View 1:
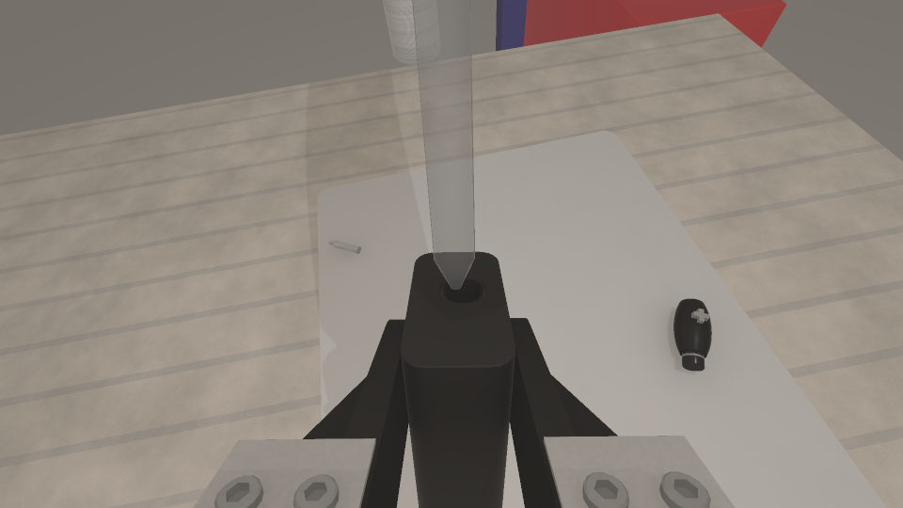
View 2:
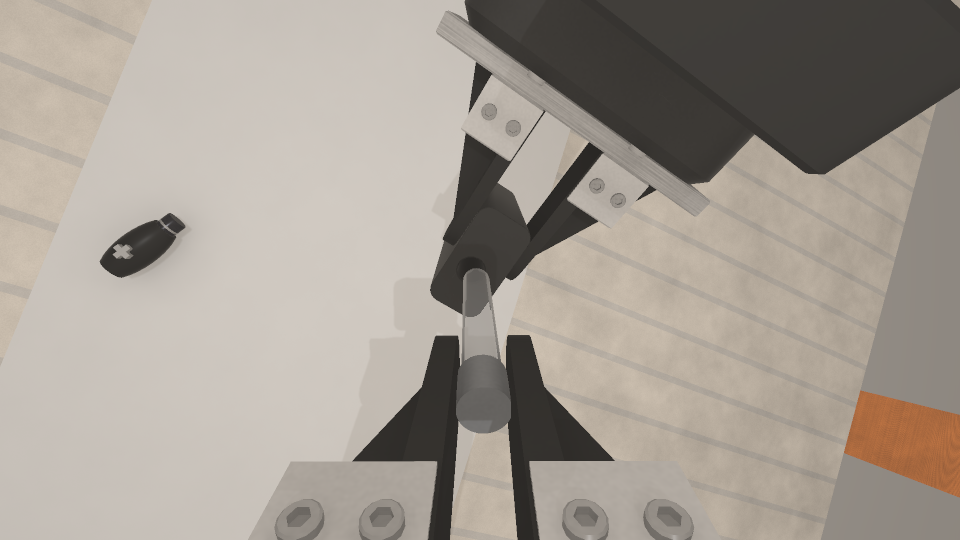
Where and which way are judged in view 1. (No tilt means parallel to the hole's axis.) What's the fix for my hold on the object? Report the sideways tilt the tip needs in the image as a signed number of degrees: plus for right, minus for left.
-2°
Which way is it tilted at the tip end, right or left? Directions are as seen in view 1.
right
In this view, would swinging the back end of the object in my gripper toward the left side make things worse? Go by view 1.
Yes
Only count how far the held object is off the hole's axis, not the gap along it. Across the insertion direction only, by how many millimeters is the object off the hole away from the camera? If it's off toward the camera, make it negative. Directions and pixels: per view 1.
-1 mm
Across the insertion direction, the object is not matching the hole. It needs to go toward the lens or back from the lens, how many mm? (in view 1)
Back from the lens, 1 mm.
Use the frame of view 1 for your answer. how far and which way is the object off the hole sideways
1 mm left
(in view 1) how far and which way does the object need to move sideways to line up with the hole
1 mm right
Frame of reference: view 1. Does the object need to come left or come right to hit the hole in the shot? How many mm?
Right, 1 mm
